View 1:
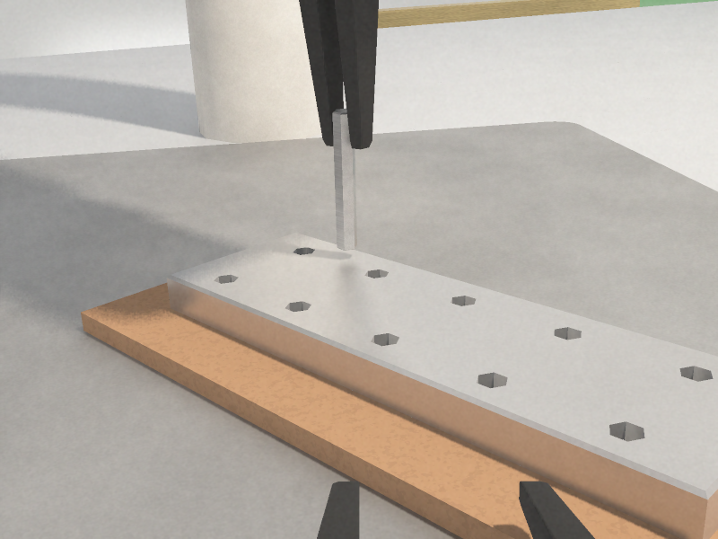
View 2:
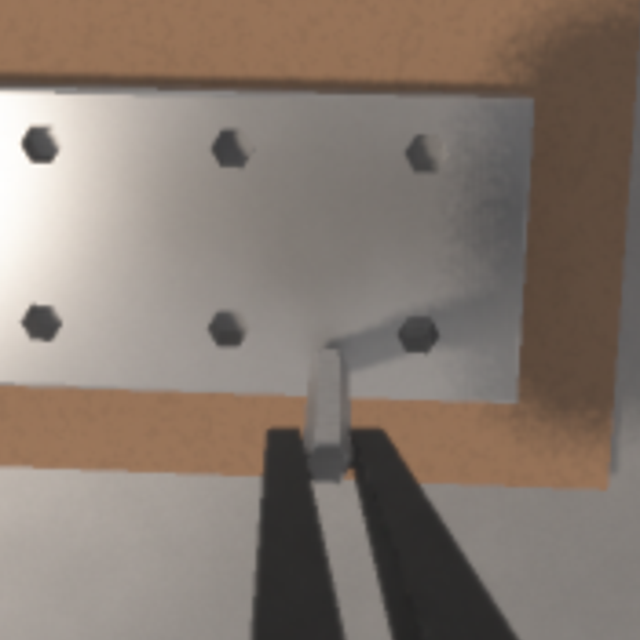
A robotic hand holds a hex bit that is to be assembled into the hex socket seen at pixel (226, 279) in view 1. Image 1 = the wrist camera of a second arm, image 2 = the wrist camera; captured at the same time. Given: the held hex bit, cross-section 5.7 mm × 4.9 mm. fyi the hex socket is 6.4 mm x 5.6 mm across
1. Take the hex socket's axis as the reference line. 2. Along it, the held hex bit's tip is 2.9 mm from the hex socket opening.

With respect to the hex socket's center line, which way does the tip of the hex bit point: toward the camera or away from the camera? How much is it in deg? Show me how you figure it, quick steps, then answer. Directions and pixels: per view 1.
Tip at (347, 247)
30 mm back along its center line: (344, 138)
If it were straight, that would be at (341, 136)
The difference has a component of 1.7 px toward the camera
At about 0.87 px/mm, that's 1.7 / 0.87 = 2.0 mm
Its rear end leans asin(2.0 / 30) = 4° that way, so its tip points away from the camera
=> Away, 4°
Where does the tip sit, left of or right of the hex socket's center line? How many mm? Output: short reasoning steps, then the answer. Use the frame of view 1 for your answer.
Tip at (347, 247), hex socket at (226, 279)
Gap along the axis ≈ 2.9 mm
Pushed straight in, it lands at (347, 257)
Its miss has a component of 122.6 px right
Scale that way ≈ 3.82 px/mm
Offset = 122.6 / 3.82 = 32.1 mm
=> Right, 32.1 mm
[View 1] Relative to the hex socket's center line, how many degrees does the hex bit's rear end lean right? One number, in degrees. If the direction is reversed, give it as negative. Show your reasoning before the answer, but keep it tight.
Tip at (347, 247)
30 mm back along its center line: (344, 138)
If it were straight, that would be at (341, 136)
The difference has a component of 1.6 px right
At about 3.91 px/mm, that's 1.6 / 3.91 = 0.4 mm
Its rear end leans asin(0.4 / 30) = 1° that way, so its tip points left
=> +1
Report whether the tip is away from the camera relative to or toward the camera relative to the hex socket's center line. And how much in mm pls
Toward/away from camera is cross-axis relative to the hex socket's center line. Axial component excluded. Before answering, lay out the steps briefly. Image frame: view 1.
Tip at (347, 247), hex socket at (226, 279)
Gap along the axis ≈ 2.9 mm
Pushed straight in, it lands at (347, 257)
Its miss has a component of 13.0 px away from the camera
Scale that way ≈ 1.34 px/mm
Offset = 13.0 / 1.34 = 9.7 mm
=> Away, 9.7 mm
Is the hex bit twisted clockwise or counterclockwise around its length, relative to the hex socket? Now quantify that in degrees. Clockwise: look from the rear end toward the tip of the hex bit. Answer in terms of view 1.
Counterclockwise, 1°
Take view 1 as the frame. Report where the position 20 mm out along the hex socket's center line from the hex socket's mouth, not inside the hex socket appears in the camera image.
(218, 203)
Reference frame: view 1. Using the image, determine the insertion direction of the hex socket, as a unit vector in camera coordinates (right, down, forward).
[0.04, 0.93, 0.36]
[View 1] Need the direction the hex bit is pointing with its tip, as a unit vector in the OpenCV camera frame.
[0.02, 0.91, 0.41]
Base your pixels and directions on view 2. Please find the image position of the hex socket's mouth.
(426, 153)
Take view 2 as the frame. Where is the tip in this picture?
(329, 365)
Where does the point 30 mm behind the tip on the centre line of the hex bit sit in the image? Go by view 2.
(327, 441)
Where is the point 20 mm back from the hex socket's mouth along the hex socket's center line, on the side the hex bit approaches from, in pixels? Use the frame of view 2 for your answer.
(449, 175)
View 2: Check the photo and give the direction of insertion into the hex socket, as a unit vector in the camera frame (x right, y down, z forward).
[0.05, -0.14, 0.99]
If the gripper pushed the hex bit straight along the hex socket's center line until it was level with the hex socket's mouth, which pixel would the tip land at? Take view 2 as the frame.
(328, 359)
